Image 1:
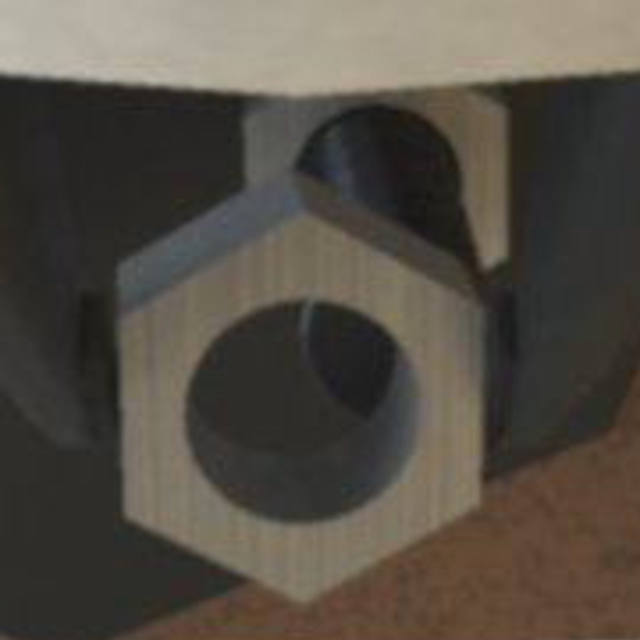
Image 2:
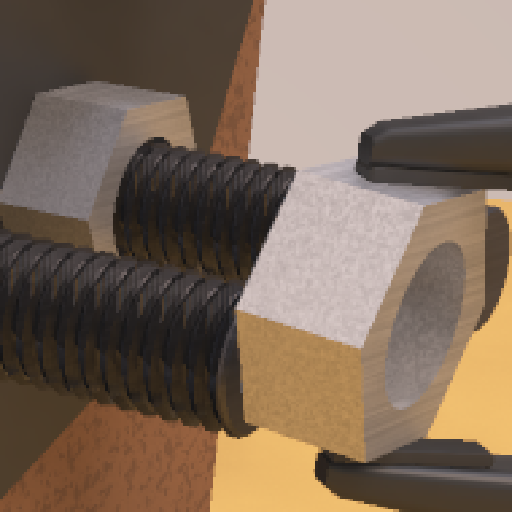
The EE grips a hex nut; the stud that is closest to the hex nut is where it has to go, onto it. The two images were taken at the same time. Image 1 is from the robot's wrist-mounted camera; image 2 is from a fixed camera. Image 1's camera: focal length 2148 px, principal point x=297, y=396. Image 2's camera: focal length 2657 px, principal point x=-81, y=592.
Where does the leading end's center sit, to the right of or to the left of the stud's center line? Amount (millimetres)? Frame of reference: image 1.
left, 8.7 mm
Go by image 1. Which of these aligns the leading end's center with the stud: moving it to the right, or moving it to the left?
right
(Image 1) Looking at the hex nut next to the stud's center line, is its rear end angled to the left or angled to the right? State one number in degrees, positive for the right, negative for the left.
5
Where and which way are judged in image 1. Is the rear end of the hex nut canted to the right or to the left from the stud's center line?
right
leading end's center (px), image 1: x=287, y=353
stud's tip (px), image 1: x=398, y=335
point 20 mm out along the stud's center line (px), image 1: x=412, y=425
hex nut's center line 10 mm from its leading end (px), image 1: x=299, y=396
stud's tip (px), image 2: x=260, y=364
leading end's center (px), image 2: x=302, y=287
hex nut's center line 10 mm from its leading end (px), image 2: x=392, y=315
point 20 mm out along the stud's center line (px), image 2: x=442, y=406
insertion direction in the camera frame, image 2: [-0.82, -0.25, 0.51]
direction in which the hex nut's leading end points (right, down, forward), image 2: [-0.82, -0.33, 0.48]
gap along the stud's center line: 3.6 mm
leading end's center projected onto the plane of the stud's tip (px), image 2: x=270, y=280
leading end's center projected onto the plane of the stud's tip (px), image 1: x=287, y=338
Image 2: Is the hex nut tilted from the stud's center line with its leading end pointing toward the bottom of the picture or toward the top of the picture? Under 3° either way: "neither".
up
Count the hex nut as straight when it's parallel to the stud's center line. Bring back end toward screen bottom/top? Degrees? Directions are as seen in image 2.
Toward screen top, 5°
